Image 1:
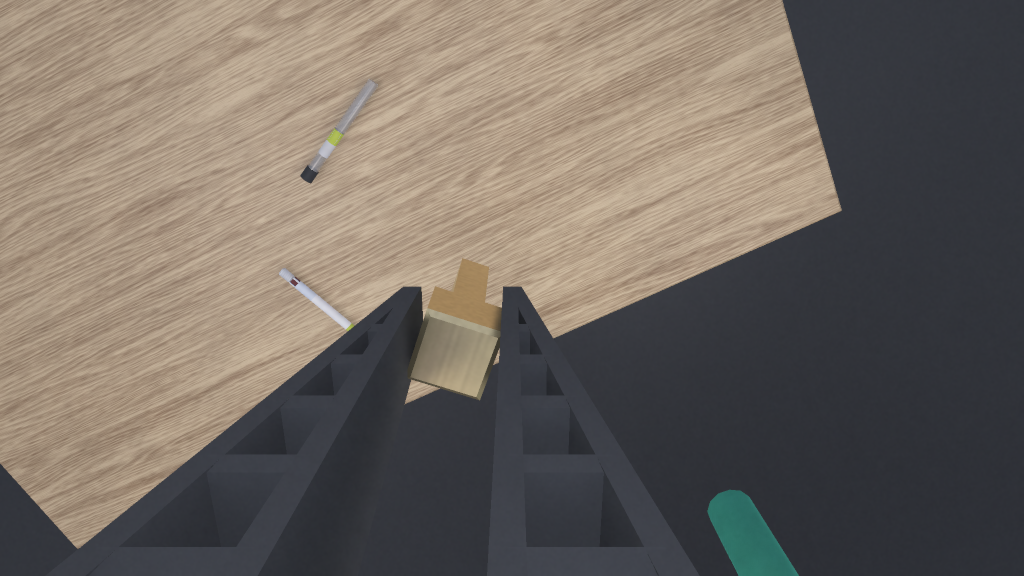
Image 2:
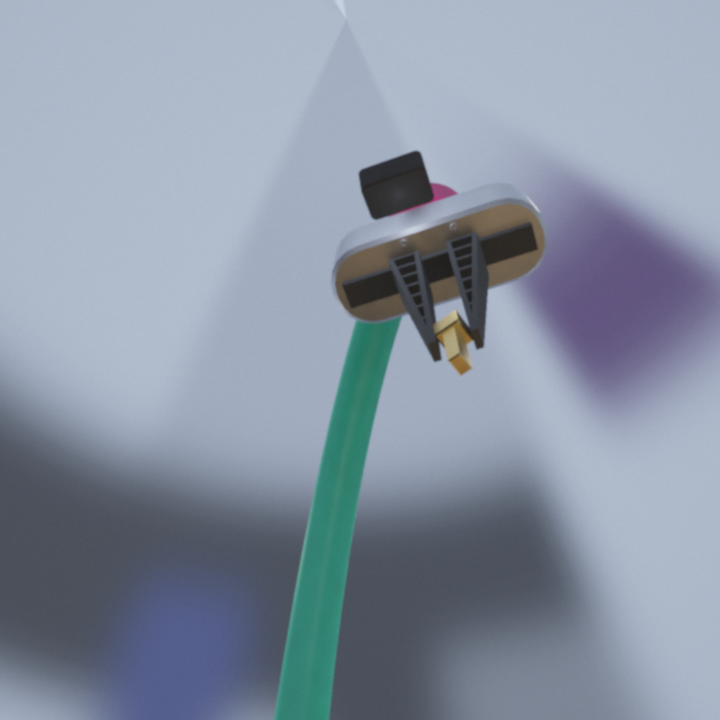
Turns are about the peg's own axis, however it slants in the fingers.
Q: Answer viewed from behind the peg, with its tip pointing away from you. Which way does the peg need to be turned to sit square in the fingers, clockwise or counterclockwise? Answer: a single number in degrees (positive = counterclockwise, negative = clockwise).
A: 19
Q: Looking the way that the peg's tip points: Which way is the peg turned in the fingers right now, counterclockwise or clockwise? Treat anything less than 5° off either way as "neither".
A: Clockwise
